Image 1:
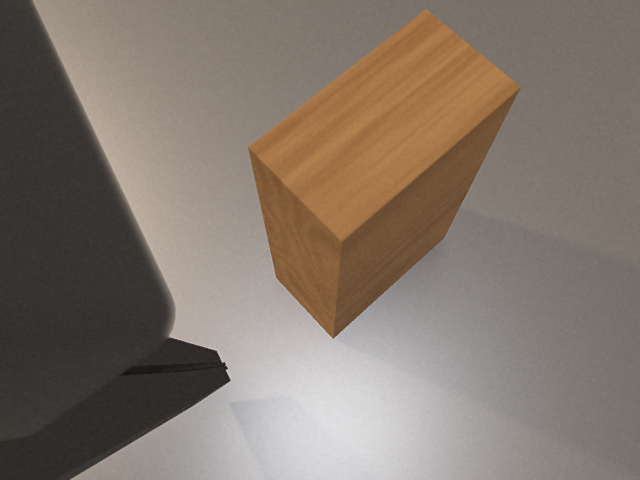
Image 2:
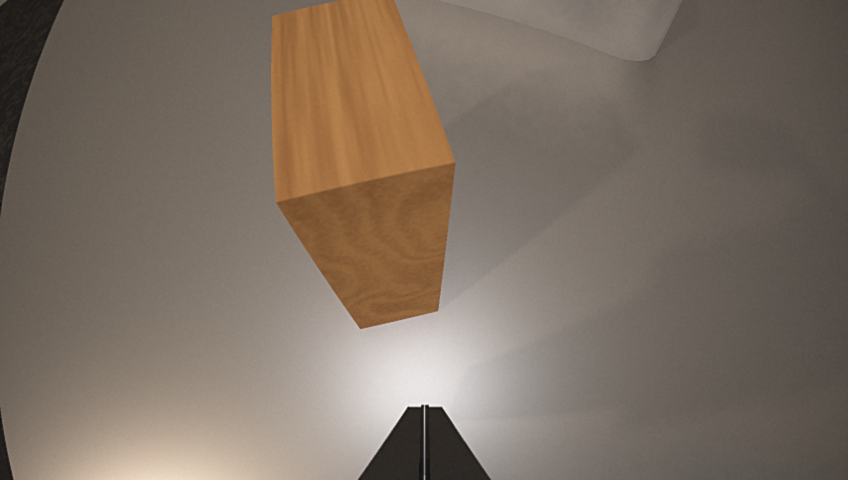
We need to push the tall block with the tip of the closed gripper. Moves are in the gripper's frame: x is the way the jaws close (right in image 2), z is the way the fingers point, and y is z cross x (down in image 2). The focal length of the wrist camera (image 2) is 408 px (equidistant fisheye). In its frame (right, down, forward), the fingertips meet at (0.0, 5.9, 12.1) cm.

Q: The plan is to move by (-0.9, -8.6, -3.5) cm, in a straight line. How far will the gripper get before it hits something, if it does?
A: About 5.2 cm

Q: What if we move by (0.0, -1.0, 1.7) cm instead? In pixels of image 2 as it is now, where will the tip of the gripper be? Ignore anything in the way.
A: (425, 377)

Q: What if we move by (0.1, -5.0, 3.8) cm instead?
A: (427, 258)
